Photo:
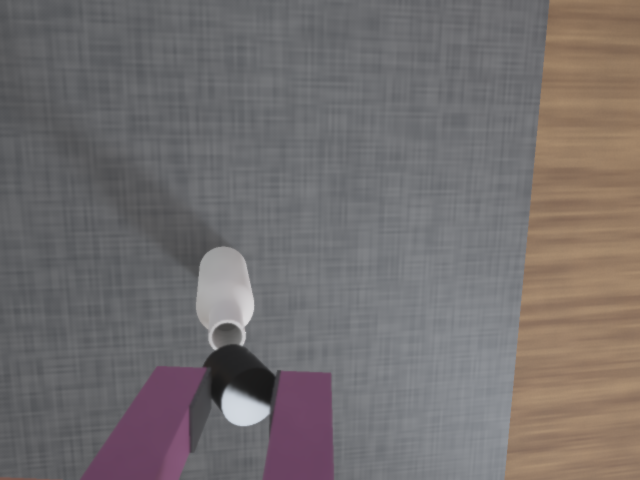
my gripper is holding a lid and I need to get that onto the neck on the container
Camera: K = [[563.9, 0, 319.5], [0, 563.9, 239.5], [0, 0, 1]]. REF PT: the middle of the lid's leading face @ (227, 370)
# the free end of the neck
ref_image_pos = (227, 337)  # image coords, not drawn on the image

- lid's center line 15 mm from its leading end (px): (249, 394)
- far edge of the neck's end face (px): (228, 354)
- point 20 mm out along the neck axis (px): (228, 365)
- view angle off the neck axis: 22 degrees

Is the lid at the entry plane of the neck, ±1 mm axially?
no
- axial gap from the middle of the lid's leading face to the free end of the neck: 15.5 mm
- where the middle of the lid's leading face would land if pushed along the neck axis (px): (226, 348)
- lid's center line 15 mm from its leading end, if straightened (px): (229, 396)

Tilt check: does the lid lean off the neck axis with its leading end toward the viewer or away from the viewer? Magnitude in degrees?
toward, 2 degrees

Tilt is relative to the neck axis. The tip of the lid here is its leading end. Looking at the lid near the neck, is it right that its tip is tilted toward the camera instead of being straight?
Yes

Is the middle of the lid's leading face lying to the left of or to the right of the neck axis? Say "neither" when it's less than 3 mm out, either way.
neither

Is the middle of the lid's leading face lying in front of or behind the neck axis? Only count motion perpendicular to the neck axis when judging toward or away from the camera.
behind

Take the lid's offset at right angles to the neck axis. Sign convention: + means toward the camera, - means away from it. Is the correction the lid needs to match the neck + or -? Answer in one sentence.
The correction is +.

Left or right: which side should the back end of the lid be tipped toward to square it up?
Left

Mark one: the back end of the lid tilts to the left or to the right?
right
